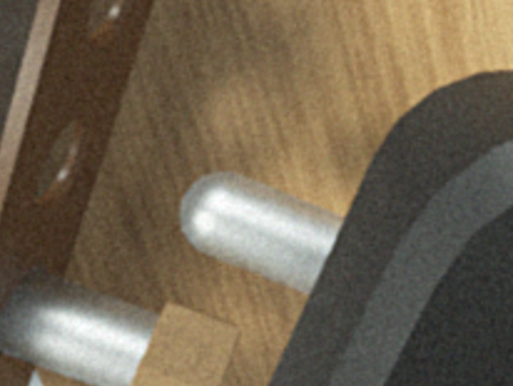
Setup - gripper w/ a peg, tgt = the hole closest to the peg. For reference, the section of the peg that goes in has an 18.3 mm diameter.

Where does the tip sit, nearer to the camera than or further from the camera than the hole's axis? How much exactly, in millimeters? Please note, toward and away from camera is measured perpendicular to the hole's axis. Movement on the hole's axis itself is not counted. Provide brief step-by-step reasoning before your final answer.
Tip at (184, 198), hole at (64, 164)
Gap along the axis ≈ 24.9 mm
Pushed straight in, it lands at (72, 154)
Its miss has a component of 2.9 px further from the camera
Scale that way ≈ 1.52 px/mm
Offset = 2.9 / 1.52 = 1.9 mm
Answer: Further, 1.9 mm

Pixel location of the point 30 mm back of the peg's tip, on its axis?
(314, 250)

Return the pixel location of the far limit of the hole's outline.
(77, 168)

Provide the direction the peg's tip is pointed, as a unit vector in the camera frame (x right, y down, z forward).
[-0.92, -0.38, -0.07]

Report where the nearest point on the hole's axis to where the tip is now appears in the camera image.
(178, 208)
